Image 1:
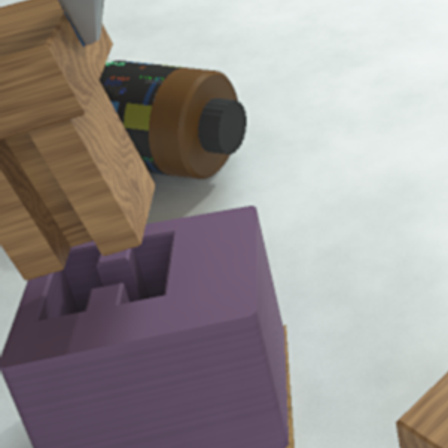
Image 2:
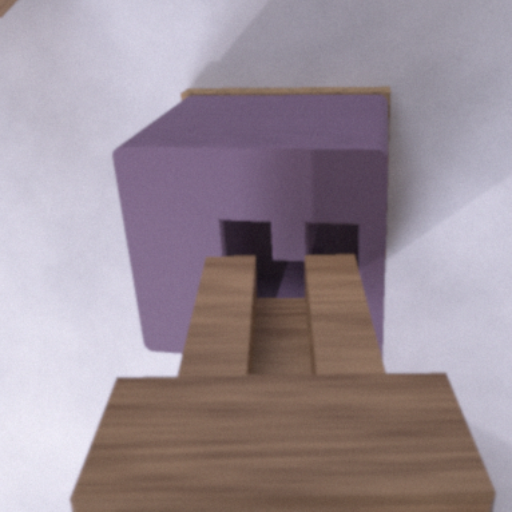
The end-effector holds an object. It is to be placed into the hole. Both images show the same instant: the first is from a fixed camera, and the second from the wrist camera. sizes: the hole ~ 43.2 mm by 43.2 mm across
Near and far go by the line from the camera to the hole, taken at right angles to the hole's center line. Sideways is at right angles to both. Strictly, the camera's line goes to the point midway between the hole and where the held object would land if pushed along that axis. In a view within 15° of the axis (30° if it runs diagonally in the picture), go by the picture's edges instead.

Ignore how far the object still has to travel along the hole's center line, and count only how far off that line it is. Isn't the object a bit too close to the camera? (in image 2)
Yes

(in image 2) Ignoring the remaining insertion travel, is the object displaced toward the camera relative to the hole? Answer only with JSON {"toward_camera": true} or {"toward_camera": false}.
{"toward_camera": true}

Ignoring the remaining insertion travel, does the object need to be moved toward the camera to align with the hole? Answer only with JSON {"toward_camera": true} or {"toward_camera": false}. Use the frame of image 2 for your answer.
{"toward_camera": false}

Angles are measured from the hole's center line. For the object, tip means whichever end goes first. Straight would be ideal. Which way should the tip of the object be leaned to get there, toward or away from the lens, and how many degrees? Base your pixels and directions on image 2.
Toward the lens, 3°

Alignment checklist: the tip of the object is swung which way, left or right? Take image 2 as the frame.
left

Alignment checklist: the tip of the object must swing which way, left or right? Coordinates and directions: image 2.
right

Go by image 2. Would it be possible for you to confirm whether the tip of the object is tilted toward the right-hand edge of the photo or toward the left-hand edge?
It is tilted toward the left-hand edge.

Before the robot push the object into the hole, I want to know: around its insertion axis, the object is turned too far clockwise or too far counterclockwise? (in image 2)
Too far clockwise
